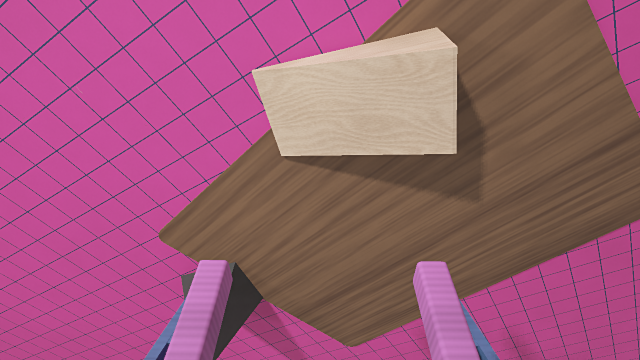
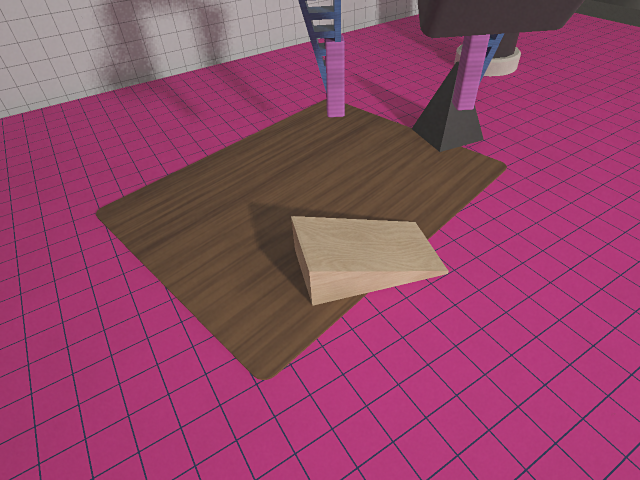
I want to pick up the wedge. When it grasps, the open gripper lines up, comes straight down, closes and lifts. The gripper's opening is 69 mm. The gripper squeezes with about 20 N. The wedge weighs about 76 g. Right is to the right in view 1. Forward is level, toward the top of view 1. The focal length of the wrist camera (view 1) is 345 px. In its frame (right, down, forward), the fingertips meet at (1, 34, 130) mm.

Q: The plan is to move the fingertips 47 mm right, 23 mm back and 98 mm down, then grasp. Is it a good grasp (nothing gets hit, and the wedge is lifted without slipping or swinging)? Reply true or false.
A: false

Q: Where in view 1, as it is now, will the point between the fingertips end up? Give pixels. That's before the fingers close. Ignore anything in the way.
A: (395, 170)

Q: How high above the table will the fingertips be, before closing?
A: 20 mm

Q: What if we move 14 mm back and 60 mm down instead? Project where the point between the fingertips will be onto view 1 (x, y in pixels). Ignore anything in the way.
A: (322, 196)

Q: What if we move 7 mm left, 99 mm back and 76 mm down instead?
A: (312, 272)
